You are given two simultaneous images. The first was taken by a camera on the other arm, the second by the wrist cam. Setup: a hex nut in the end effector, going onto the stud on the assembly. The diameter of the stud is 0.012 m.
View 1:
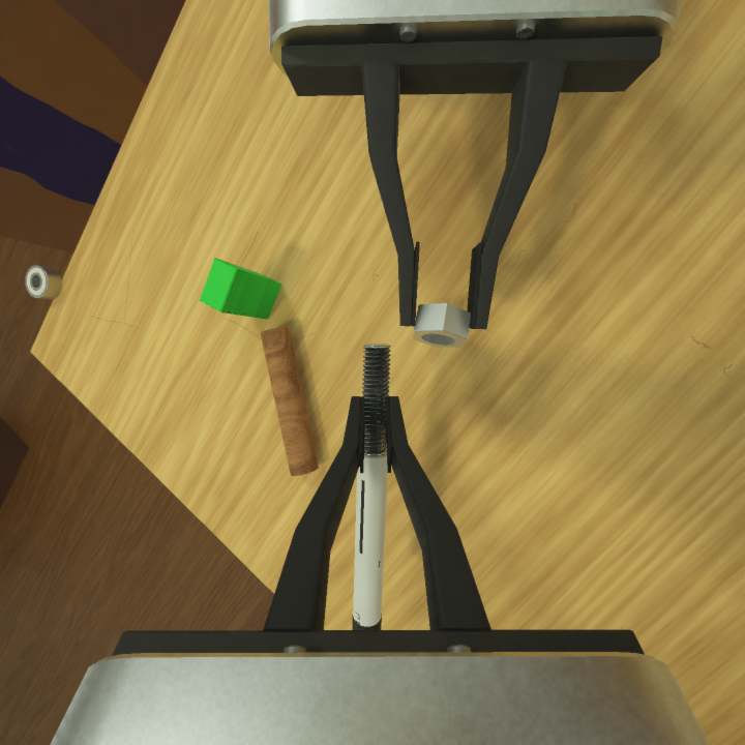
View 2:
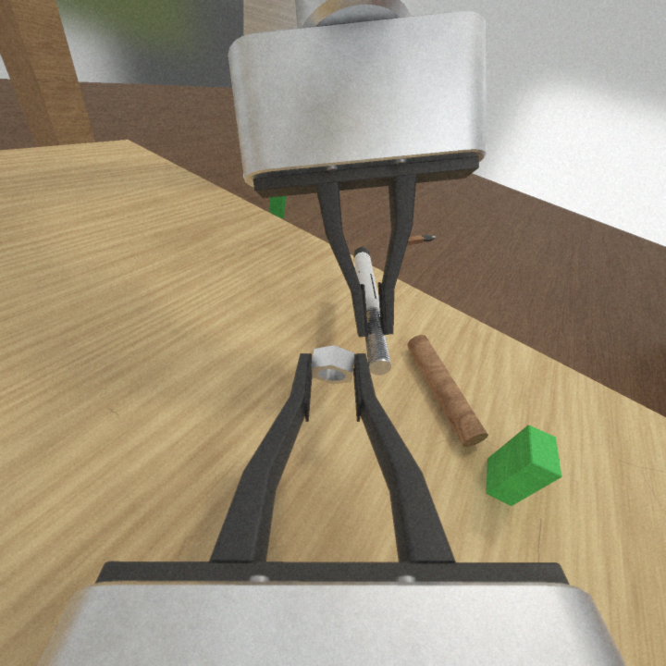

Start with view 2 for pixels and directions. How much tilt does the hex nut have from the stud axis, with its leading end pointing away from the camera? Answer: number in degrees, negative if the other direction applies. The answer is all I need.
-20
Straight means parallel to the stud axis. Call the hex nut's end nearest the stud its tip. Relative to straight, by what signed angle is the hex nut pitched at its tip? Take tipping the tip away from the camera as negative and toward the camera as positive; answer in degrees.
+20°
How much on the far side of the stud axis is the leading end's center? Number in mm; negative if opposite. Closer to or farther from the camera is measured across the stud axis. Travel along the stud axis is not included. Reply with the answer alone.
-14.4
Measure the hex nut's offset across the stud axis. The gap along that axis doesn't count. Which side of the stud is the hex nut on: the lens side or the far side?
the lens side
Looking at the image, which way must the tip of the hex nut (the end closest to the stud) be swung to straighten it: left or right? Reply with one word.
left
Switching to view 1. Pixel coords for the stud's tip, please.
(377, 344)
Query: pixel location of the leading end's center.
(438, 339)
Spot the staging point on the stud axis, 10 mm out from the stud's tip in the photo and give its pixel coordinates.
(378, 320)
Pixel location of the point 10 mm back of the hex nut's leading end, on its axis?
(442, 314)
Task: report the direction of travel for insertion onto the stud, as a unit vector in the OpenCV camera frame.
[-0.04, 0.98, 0.18]
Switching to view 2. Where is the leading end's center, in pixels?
(334, 355)
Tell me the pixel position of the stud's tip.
(380, 367)
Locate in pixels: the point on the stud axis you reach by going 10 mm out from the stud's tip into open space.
(382, 382)
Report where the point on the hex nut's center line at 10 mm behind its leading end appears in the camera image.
(331, 374)
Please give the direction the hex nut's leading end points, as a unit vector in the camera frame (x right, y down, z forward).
[0.13, -0.85, 0.52]
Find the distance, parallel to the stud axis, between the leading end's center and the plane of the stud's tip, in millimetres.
3.9 mm
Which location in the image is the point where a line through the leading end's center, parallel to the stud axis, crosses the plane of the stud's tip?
(334, 350)
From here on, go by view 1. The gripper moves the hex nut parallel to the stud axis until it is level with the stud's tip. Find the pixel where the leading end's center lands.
(437, 350)
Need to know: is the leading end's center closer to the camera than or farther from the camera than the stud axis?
closer
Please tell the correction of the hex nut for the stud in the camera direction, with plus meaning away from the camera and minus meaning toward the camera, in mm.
+11.5 mm
